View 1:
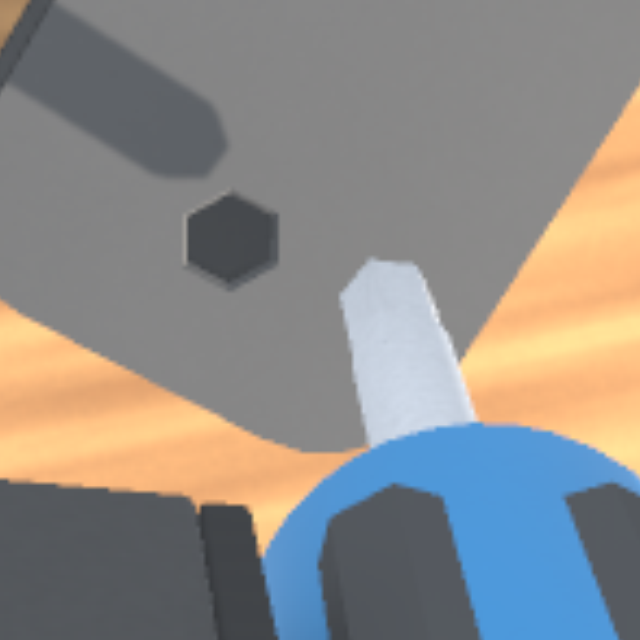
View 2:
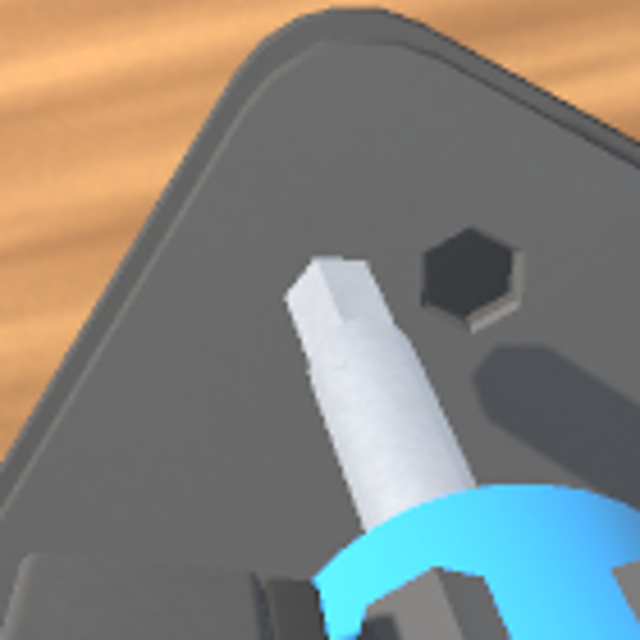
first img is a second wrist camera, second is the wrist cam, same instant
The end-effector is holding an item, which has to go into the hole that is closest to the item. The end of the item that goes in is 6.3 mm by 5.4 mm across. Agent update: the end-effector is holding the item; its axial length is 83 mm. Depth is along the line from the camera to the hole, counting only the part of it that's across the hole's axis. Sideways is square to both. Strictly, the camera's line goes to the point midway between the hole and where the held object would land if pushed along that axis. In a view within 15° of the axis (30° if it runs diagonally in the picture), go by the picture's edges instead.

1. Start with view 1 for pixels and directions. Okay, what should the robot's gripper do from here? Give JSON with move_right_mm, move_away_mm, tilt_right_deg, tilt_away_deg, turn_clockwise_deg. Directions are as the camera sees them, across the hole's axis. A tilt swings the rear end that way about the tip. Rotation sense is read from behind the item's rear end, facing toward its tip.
{"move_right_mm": -8.8, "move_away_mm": -4.5, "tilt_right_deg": 3, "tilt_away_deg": 3, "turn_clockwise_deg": 23}
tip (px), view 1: (387, 299)
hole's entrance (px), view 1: (229, 240)
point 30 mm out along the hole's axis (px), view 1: (280, 441)
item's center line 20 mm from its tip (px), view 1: (420, 424)
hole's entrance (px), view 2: (472, 279)
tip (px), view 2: (333, 297)
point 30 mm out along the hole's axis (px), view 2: (562, 485)
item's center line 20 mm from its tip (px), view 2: (395, 447)
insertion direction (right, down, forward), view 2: [-0.02, -0.24, 0.97]
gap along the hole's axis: 6.6 mm
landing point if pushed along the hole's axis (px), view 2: (322, 258)
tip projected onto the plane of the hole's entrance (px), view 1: (371, 260)
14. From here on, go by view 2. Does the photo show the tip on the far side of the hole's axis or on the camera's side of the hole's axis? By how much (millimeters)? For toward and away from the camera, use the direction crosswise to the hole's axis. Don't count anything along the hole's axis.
4.8 mm to the camera's side
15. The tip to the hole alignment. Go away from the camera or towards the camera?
away
